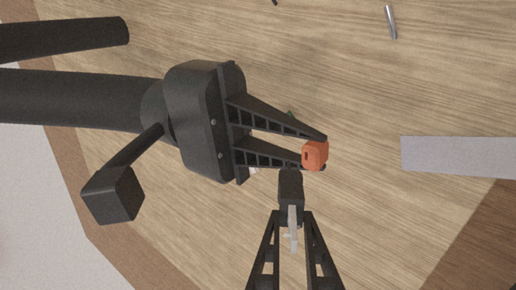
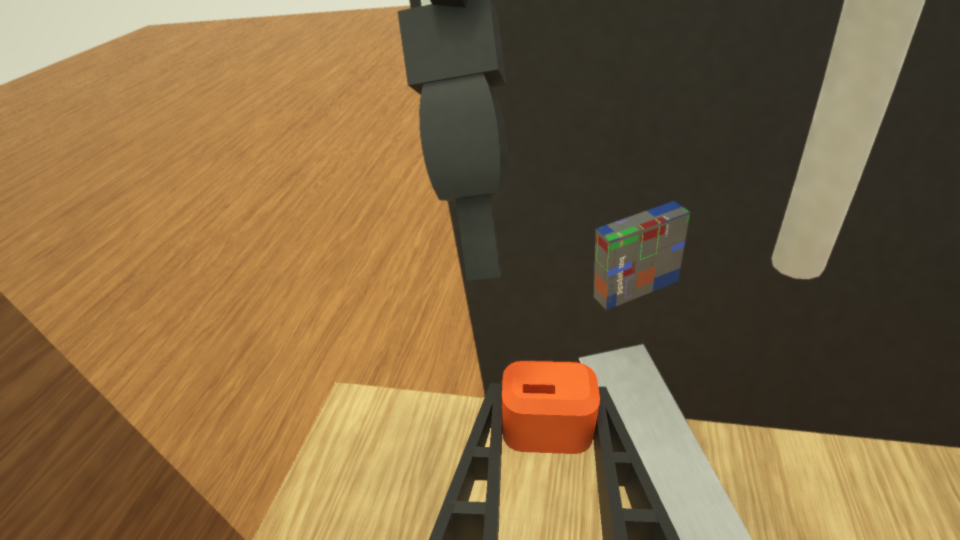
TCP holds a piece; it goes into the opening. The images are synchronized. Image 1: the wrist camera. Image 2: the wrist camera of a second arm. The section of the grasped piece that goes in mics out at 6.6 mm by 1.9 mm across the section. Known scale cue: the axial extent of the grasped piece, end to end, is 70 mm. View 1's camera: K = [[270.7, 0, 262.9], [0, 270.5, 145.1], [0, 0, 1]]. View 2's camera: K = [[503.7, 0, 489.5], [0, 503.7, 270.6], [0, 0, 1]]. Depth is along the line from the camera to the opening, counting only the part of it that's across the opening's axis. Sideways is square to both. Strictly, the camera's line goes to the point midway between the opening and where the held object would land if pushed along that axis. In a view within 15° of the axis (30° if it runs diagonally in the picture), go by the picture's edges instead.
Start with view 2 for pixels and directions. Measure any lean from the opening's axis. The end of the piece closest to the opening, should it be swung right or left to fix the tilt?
It should be swung left.
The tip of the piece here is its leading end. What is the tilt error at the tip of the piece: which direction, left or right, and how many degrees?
Right, 7.4°
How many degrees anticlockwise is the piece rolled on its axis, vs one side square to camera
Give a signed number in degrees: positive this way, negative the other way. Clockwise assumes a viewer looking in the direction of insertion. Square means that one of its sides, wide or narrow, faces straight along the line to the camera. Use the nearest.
-10.5
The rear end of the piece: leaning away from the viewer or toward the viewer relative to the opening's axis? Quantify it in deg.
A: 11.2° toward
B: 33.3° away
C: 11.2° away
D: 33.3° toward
B
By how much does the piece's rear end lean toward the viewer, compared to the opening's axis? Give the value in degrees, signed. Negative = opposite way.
-33.3
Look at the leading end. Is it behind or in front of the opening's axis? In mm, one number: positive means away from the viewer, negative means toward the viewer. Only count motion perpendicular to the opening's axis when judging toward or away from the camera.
3.3
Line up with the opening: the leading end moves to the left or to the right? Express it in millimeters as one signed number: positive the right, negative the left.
11.5
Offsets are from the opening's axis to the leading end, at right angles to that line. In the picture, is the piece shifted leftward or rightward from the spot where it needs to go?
It's shifted leftward.
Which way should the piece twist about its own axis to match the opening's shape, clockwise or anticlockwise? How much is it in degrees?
3.1° anticlockwise
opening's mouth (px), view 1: (306, 156)
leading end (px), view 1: (288, 165)
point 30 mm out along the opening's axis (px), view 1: (284, 178)
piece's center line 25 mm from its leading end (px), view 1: (289, 186)
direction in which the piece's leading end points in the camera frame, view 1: [0.05, -0.40, 0.92]
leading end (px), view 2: (484, 278)
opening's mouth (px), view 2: (538, 388)
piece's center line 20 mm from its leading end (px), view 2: (470, 173)
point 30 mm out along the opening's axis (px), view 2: (545, 288)
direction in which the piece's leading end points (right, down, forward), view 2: [0.13, 0.99, 0.10]
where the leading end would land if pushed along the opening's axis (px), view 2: (488, 375)
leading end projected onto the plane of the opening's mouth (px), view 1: (310, 143)
